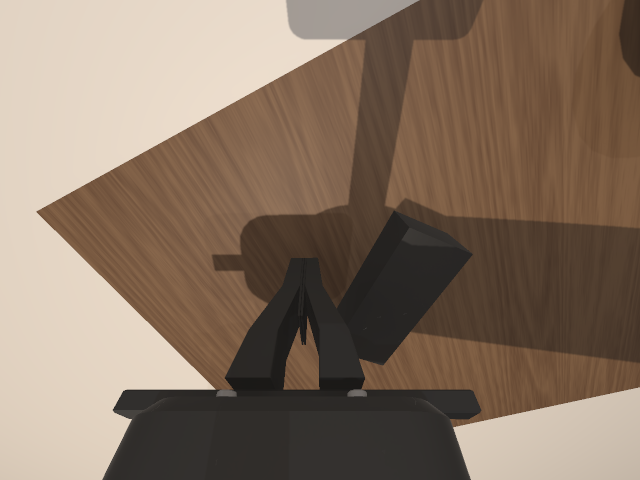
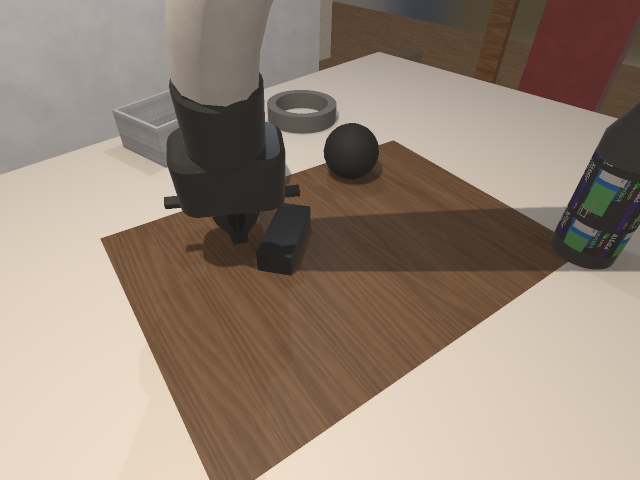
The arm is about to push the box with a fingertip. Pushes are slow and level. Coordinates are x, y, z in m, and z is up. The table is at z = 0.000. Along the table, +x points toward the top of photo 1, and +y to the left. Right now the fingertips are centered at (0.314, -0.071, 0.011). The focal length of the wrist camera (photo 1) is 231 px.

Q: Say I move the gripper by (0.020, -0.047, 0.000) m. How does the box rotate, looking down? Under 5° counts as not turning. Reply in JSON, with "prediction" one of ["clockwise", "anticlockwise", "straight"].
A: {"prediction": "clockwise"}
